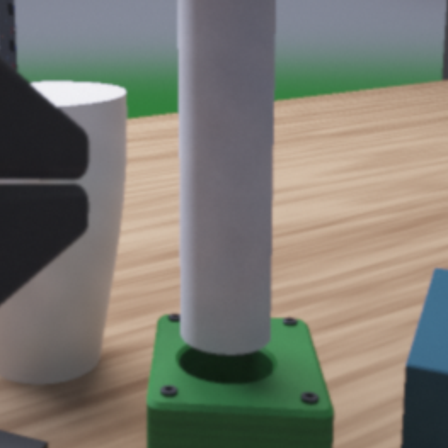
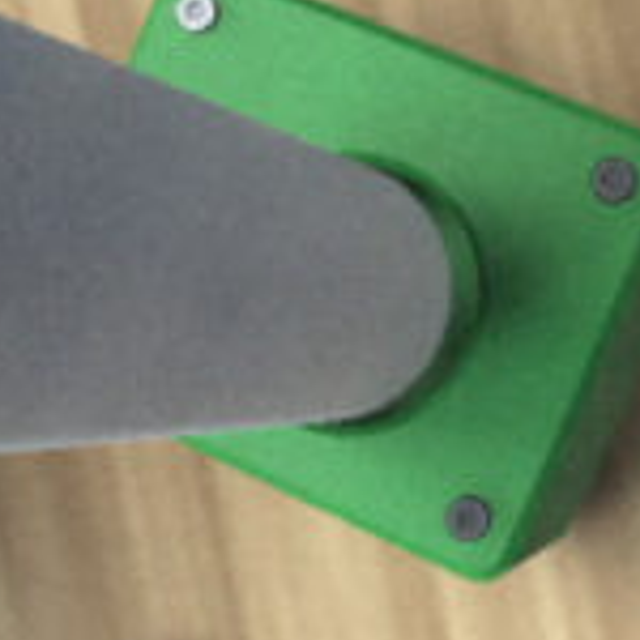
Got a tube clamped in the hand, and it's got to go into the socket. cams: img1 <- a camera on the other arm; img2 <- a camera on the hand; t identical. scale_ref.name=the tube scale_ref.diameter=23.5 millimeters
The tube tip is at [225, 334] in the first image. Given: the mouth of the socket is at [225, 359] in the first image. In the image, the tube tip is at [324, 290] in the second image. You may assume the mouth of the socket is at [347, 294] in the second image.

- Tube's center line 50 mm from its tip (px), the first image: [226, 149]
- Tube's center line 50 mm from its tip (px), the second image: [145, 263]
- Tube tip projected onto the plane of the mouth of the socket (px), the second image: [342, 293]
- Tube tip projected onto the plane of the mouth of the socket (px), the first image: [225, 358]

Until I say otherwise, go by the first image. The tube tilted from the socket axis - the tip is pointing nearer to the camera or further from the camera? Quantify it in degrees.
0.0°

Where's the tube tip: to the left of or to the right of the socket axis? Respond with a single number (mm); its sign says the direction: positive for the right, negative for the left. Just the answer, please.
-0.2

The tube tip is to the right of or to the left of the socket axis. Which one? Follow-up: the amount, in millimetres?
Left, 0.2 mm

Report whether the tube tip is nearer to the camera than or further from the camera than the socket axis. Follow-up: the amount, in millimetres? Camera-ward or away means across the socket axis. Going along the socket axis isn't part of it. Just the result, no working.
Further, 0.5 mm
